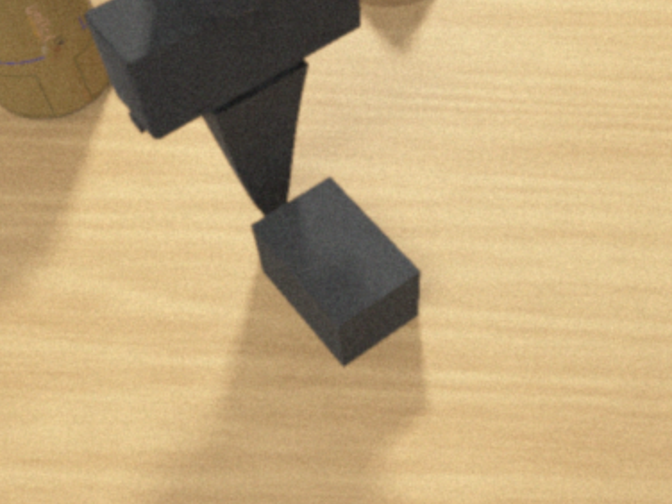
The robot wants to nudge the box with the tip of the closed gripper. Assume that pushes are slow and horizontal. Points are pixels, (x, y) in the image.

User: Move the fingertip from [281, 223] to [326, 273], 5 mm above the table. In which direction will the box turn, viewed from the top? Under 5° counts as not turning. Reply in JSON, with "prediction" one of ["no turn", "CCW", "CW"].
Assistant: {"prediction": "no turn"}
